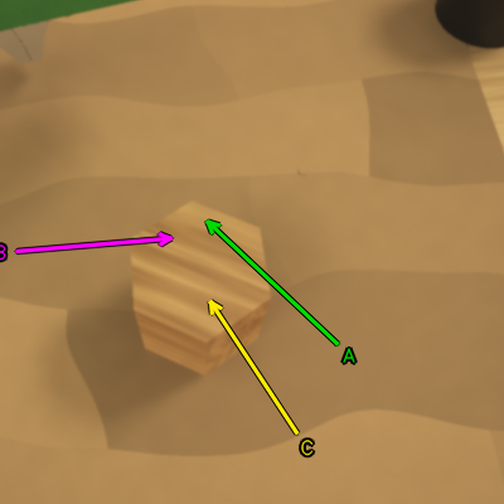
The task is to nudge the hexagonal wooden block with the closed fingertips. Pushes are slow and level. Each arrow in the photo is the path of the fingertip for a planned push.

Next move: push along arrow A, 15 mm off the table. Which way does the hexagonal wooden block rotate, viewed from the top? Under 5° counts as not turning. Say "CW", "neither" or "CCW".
CCW
